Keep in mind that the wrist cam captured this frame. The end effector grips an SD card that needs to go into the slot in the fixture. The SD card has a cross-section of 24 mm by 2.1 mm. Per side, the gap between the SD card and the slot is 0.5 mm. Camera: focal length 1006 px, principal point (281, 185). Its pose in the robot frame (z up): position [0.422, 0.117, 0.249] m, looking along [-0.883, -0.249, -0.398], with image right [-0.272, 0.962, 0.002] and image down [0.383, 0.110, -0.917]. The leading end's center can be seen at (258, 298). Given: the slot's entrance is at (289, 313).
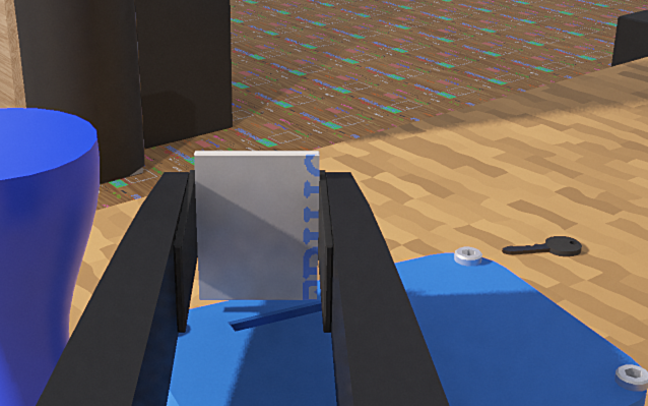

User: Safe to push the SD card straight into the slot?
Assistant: No. Roll the SD card 25° counterclockwise, as seen from its top. Shift the SD card 6.4 mm right and 0.9 mm towards the camera. Then slide it straight in.
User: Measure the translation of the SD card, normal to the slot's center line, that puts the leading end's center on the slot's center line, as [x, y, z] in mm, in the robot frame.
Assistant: [-0.9, 6.4, 0.0]
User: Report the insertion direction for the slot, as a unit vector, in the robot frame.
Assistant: [0.00, 0.00, -1.00]
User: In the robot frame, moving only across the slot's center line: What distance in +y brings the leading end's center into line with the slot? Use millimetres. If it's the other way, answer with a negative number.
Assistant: +6.4
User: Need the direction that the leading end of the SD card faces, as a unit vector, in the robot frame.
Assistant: [0.00, 0.00, -1.00]
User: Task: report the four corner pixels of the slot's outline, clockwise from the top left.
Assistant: (230, 322), (340, 297), (346, 303), (236, 330)
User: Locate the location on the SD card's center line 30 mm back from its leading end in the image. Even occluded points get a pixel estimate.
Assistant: (257, 162)
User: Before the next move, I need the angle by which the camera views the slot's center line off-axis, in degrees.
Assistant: 59°
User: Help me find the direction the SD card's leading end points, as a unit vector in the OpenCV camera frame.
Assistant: [0.00, 0.92, 0.40]
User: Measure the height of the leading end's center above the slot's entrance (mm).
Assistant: 3.0 mm
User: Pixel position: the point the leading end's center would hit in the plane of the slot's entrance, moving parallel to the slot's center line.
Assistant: (258, 310)
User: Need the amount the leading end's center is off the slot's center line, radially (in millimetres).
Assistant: 6.5 mm
